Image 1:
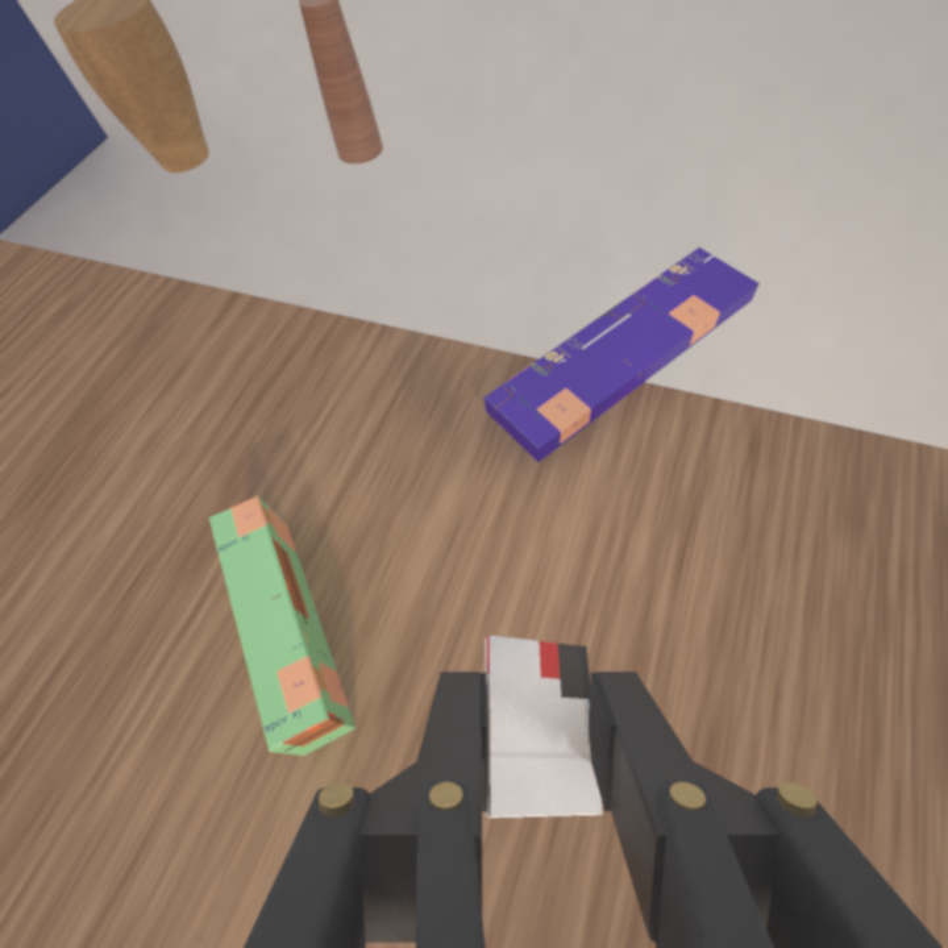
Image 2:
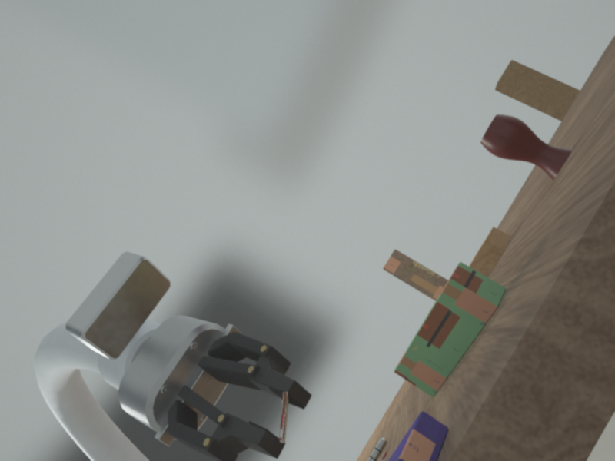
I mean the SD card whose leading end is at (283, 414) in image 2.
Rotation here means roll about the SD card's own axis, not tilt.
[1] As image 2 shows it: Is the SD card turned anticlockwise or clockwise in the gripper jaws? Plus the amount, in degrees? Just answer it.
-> anticlockwise, 24.8°
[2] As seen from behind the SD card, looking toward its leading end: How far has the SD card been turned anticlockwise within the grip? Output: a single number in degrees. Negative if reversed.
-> -24.8
